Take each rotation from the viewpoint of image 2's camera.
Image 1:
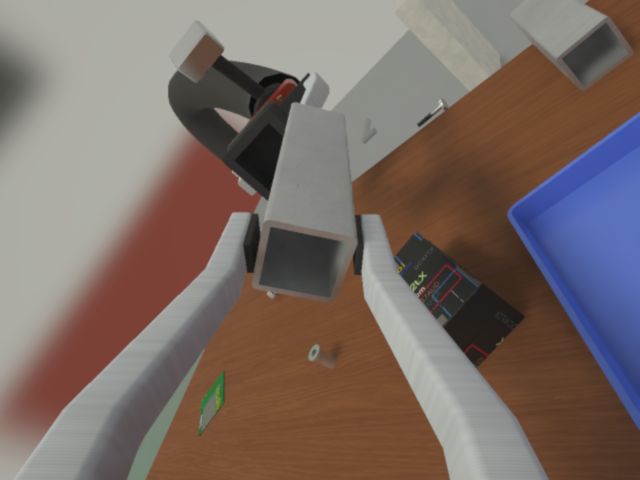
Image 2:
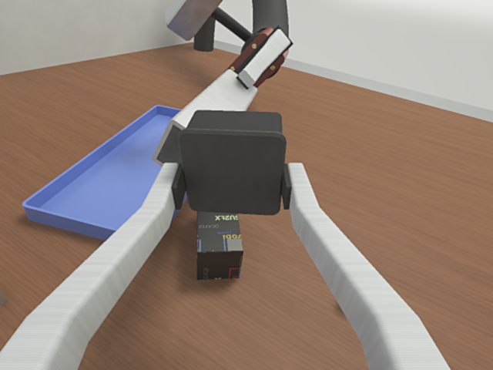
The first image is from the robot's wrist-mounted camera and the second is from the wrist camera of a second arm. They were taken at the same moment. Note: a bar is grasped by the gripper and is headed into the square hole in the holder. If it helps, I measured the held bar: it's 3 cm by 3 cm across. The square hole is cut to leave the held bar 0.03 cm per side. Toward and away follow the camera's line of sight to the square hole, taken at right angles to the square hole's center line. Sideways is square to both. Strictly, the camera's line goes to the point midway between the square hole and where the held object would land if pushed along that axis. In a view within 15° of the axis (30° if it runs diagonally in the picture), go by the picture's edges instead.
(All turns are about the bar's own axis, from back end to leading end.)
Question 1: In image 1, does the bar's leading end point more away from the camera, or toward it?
Away

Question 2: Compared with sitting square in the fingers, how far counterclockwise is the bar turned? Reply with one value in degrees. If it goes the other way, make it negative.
13

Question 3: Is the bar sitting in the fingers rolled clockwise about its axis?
No
